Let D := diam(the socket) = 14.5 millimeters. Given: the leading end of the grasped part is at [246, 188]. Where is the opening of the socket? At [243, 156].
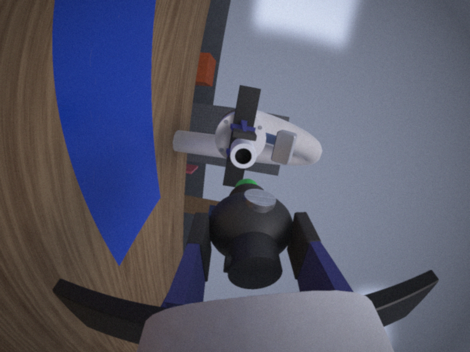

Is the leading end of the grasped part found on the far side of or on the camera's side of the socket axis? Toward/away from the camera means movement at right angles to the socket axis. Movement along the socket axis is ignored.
Far side
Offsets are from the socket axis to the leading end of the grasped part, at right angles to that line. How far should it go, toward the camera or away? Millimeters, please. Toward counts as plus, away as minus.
+1.6 mm
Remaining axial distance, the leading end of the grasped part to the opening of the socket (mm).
Hard to tell at this size: about 43 to 61 mm. A closer look would help.
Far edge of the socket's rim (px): [244, 164]
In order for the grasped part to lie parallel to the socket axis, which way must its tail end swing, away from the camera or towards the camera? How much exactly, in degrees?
0.0 deg
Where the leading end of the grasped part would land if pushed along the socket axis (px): [243, 158]
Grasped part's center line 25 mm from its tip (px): [249, 212]
